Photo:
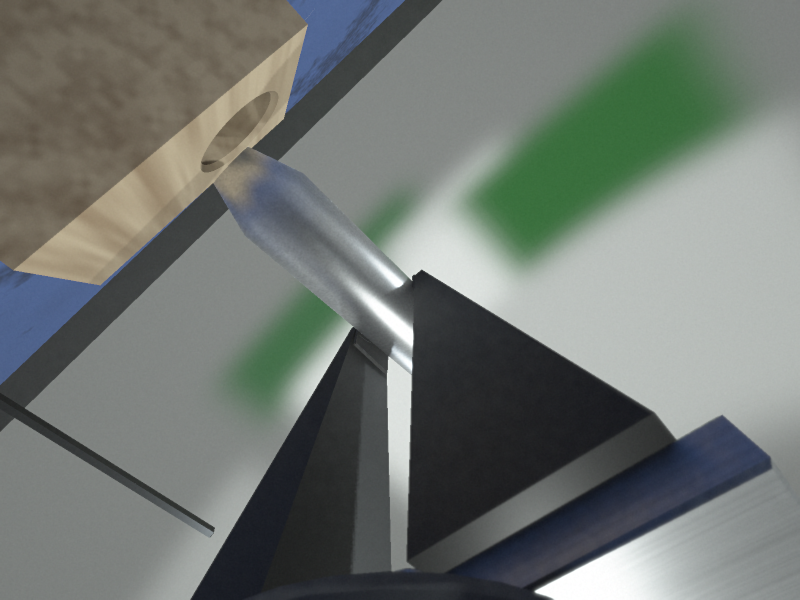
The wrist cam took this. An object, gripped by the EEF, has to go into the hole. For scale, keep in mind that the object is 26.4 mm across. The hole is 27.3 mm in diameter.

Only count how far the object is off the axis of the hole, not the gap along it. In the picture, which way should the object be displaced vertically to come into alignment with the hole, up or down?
Up

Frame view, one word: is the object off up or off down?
down

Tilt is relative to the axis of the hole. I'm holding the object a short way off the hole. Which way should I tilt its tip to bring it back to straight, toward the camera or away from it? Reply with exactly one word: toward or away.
away

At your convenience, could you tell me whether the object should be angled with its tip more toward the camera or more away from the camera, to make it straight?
Away

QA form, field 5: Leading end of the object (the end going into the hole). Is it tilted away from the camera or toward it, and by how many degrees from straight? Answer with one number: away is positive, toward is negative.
-10°

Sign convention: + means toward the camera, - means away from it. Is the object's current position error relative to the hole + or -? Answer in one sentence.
The error is -.

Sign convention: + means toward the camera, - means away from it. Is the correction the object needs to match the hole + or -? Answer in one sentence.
The correction is +.

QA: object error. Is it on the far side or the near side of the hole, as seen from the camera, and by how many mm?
Far side, 4.2 mm
